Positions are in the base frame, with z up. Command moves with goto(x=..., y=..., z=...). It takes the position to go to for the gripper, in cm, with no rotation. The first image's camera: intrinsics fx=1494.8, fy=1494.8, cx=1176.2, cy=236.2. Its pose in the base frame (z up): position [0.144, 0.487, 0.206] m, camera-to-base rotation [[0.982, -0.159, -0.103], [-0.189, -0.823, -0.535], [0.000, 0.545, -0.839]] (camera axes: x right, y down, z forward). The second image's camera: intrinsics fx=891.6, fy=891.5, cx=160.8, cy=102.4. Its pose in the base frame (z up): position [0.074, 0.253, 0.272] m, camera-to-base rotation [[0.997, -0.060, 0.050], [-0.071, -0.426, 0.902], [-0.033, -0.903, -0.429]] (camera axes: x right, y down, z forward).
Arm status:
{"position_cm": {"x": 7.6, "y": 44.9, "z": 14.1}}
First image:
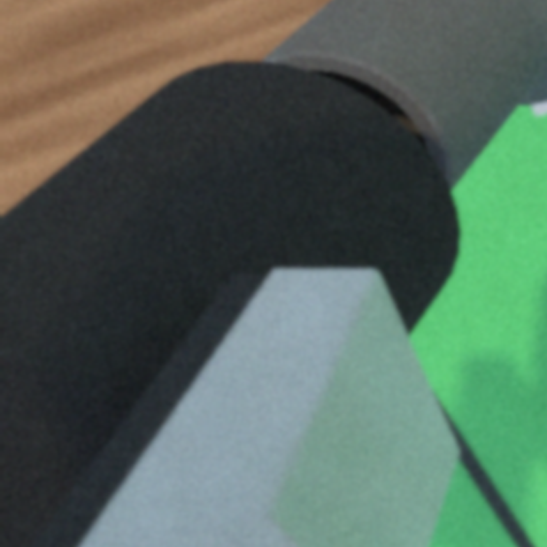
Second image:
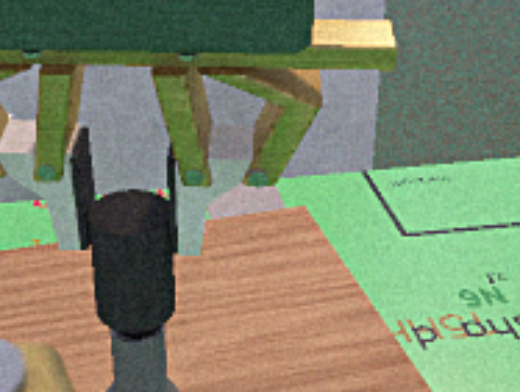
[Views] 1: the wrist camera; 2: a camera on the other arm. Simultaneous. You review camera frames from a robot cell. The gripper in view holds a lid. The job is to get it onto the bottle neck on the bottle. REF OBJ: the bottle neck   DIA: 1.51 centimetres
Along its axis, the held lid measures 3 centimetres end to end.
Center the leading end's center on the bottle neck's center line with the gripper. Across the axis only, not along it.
goto(x=7.6, y=45.0, z=14.1)
